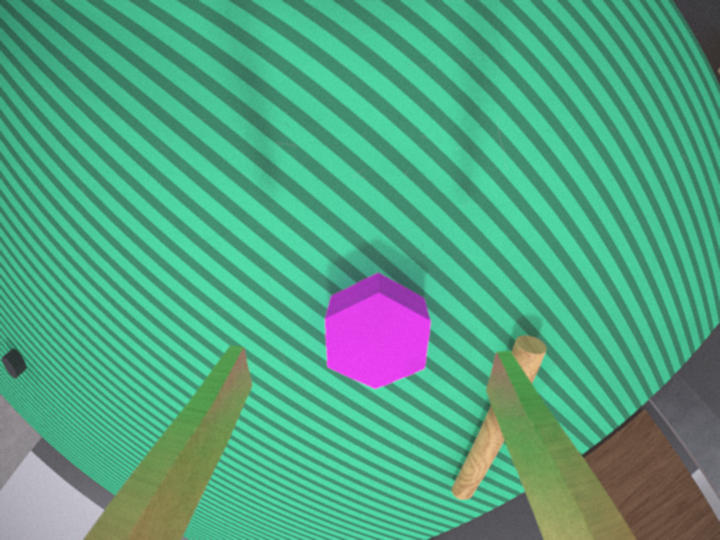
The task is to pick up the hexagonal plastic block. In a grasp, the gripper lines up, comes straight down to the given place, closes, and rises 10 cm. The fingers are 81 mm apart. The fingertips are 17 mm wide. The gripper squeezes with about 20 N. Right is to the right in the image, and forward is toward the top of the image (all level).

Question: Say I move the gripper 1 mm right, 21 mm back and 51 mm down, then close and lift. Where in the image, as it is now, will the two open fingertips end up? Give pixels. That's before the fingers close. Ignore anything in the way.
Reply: (289, 337) and (454, 340)

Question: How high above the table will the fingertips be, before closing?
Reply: 17 mm

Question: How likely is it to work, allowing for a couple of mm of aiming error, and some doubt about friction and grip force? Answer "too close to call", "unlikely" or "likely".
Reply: likely

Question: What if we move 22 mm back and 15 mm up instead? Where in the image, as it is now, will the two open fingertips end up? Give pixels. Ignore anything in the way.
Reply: (248, 442) and (487, 447)

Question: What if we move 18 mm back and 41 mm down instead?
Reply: (282, 342) and (458, 346)

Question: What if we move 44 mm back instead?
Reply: (269, 447) and (466, 452)

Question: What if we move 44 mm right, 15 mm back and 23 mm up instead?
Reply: (380, 459) and (608, 433)

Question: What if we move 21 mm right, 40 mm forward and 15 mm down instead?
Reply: (309, 240) and (553, 246)

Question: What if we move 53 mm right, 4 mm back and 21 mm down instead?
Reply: (403, 346) and (584, 339)
